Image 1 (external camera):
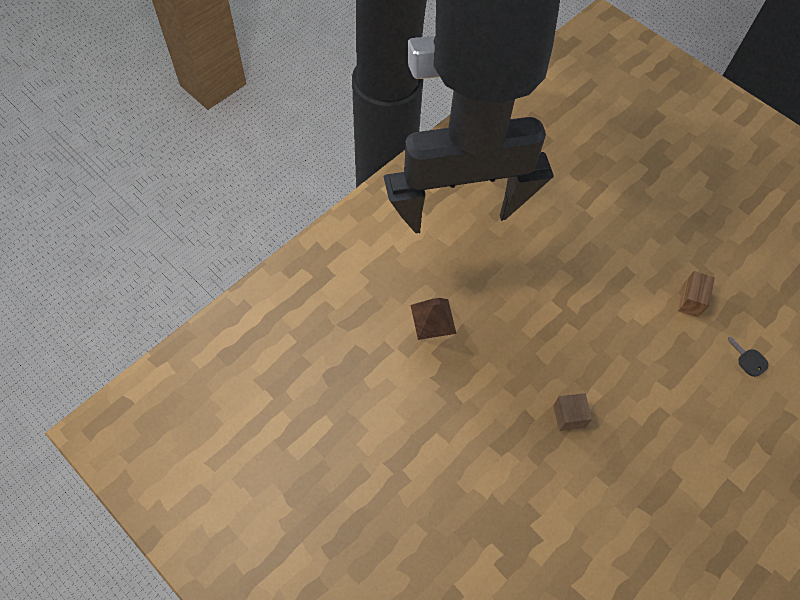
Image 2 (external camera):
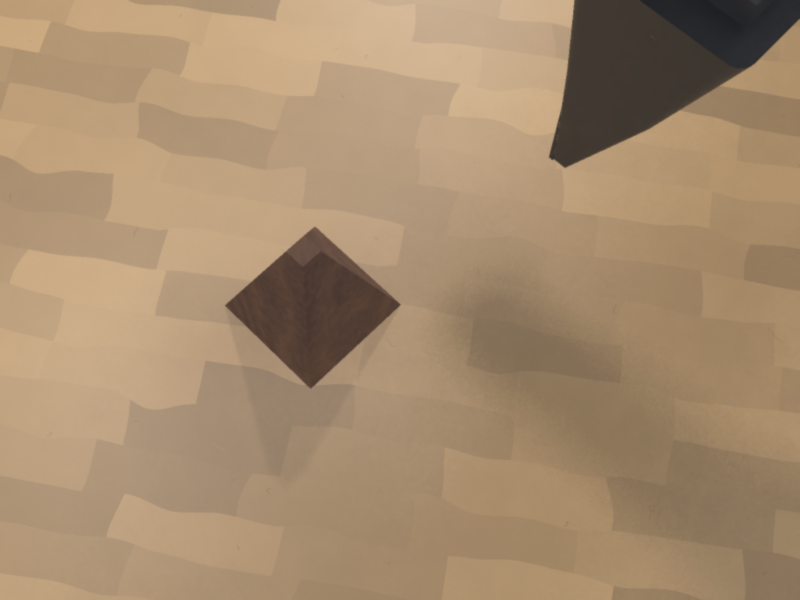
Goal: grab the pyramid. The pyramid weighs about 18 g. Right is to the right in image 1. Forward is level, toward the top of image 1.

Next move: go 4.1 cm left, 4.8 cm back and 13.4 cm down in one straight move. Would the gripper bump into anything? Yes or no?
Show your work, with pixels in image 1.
Path of the gripper's tip: [460, 224] to [409, 331]
Height above the table: 13.9 cm to 0.4 cm
After 13.6 cm, a finger hits the pyramid at [448, 315].
Answer: Yes
